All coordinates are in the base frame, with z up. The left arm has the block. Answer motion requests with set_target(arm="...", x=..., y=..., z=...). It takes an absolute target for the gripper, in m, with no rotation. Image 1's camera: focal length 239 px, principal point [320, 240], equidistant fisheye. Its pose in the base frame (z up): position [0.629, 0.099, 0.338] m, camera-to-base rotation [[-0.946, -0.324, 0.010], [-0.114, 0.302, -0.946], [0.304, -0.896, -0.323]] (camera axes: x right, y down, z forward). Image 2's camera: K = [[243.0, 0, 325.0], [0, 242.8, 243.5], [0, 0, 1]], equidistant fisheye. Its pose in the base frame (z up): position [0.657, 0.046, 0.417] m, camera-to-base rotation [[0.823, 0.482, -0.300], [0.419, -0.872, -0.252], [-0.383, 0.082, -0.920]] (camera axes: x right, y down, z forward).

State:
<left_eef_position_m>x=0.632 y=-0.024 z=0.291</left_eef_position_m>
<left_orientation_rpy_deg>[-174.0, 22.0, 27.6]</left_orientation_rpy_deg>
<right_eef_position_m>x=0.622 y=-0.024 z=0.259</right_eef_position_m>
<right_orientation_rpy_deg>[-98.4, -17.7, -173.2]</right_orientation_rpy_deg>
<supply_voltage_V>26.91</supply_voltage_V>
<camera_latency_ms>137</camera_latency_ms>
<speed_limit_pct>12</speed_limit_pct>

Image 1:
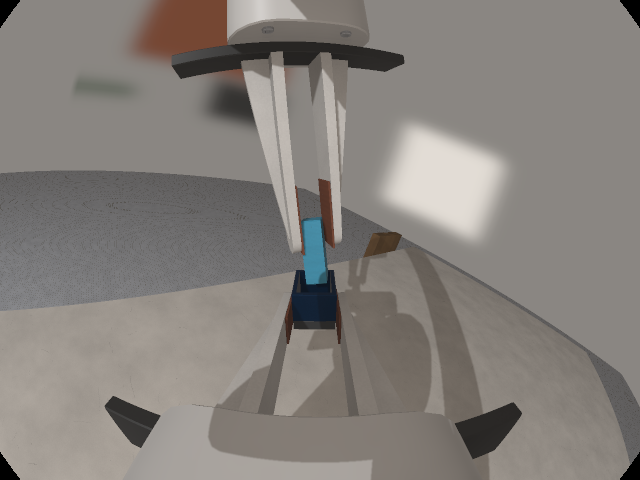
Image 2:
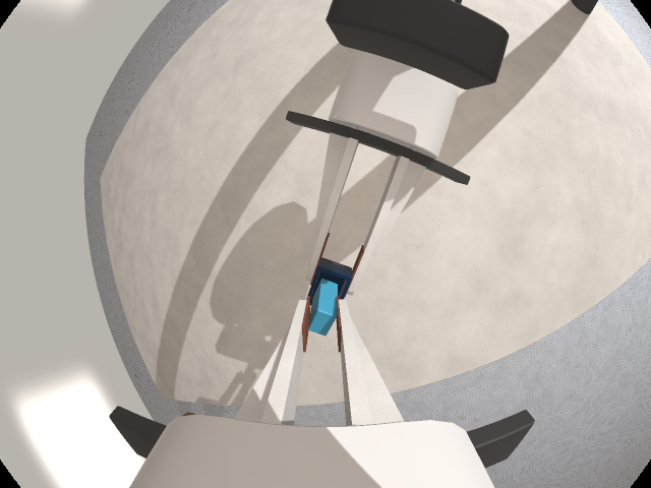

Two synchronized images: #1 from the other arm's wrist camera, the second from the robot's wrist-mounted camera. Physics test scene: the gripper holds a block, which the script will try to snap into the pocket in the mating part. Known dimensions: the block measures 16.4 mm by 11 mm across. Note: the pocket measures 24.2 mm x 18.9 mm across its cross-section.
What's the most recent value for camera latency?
137 ms
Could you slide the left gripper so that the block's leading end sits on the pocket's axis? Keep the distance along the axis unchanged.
set_target(arm="left", x=0.634, y=-0.025, z=0.290)
